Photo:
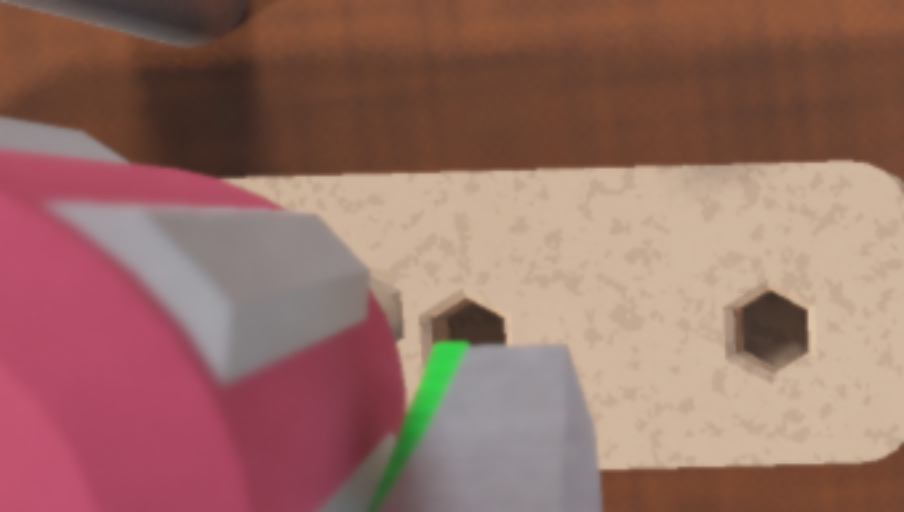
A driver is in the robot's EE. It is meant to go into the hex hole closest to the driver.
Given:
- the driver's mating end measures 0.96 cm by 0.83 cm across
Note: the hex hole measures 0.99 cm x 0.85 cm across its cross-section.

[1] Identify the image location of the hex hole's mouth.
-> (466, 340)
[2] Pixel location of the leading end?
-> (359, 315)
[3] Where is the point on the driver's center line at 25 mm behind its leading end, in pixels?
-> (318, 333)
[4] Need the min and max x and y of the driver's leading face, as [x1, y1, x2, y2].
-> [320, 277, 398, 353]
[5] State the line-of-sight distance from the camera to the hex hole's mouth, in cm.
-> 18.3 cm
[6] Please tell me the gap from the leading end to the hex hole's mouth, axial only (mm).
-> 18.0
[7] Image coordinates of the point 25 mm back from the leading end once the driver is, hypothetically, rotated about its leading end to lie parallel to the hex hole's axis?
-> (227, 330)
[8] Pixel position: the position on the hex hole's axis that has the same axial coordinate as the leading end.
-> (398, 352)
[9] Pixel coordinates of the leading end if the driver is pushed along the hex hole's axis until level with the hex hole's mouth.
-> (431, 306)
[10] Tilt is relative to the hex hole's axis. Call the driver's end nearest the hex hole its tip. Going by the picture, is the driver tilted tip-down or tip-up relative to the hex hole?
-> tip-up
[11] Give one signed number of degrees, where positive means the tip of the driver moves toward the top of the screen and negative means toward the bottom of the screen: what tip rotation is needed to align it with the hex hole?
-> -3
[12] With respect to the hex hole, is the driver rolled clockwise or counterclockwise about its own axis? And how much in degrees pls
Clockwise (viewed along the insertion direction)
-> 0 deg
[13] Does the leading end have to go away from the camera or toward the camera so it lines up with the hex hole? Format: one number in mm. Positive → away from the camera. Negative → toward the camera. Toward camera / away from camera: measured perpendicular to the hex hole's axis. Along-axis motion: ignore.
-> -3.2
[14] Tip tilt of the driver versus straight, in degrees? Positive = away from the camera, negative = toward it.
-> +17°
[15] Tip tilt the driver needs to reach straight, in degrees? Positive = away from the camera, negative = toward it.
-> -17°
